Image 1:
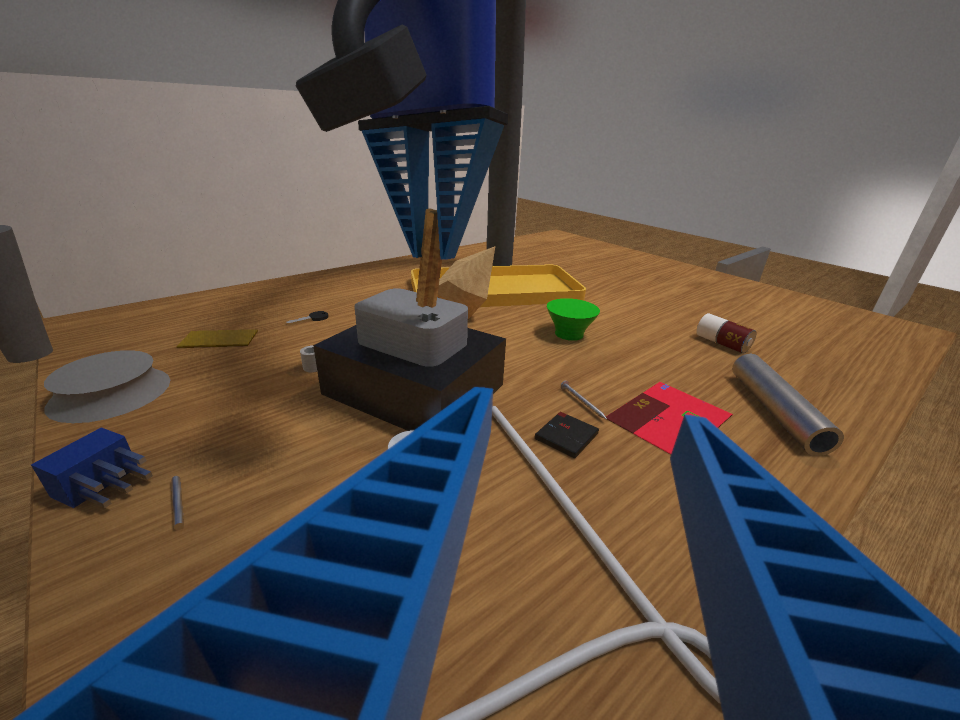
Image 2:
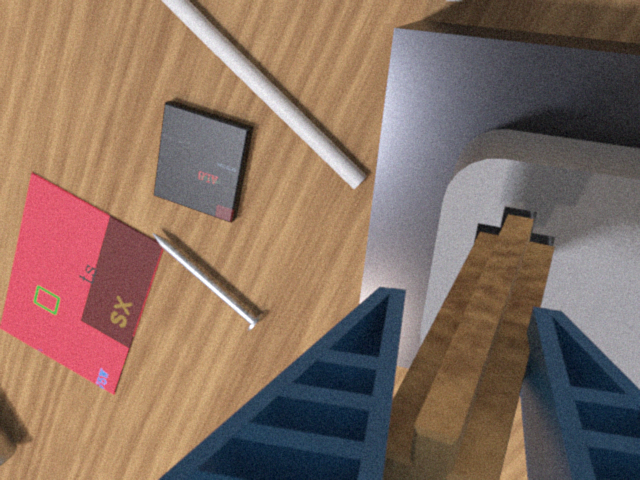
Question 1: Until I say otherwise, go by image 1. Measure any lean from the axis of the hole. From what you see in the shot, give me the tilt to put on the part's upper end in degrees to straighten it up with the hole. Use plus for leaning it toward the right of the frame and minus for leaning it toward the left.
-8°
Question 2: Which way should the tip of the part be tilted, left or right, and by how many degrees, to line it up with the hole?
Right, 8 degrees
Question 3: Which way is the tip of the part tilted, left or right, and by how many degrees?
Left, 8 degrees
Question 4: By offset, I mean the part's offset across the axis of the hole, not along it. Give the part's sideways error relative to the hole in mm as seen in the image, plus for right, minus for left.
-1.9 mm
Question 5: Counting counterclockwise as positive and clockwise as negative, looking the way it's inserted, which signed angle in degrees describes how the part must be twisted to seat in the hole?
-2°
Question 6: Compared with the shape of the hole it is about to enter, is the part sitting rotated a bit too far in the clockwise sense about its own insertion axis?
No
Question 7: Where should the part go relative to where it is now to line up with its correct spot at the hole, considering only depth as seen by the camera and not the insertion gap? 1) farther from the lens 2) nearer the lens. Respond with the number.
1
